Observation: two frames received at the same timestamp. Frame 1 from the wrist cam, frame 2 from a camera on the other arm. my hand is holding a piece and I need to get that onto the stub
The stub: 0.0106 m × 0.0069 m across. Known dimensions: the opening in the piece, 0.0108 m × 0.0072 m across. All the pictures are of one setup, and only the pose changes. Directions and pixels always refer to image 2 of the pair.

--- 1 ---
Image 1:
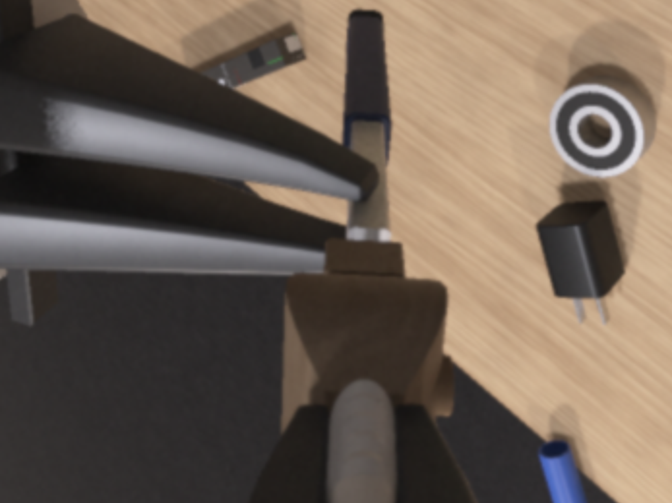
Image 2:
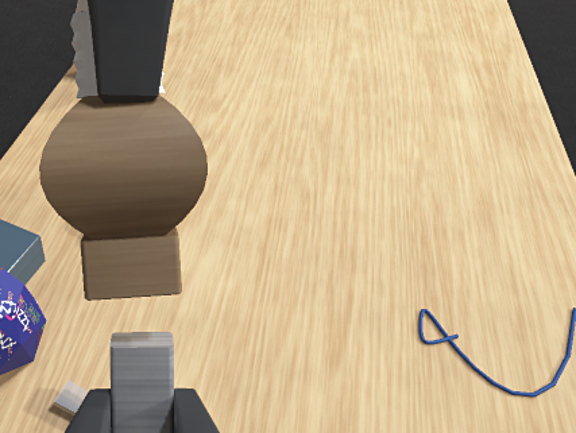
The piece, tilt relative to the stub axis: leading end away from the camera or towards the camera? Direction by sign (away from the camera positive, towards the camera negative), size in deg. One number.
0.3
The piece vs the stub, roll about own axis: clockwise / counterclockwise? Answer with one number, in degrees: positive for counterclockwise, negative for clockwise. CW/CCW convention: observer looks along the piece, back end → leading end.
1.0
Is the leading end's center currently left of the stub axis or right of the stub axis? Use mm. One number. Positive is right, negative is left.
-1
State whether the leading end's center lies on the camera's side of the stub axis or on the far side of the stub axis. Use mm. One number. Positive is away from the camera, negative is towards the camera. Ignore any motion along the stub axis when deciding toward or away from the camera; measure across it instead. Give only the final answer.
-1

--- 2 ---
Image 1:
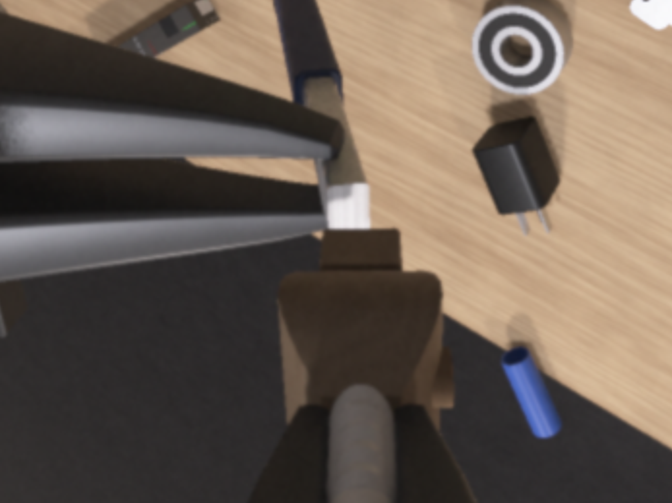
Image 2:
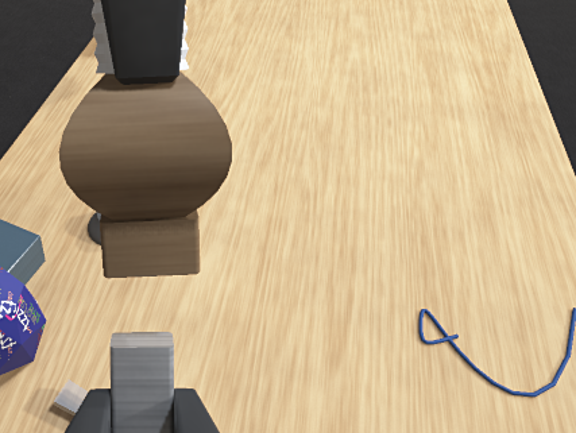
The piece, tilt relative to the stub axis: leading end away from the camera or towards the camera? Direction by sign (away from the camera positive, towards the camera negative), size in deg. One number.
9.3
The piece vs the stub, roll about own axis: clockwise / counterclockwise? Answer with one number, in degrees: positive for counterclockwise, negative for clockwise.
0.0
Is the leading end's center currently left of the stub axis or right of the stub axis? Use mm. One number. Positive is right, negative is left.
2
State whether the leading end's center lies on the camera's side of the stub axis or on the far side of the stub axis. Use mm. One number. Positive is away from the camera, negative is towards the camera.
0
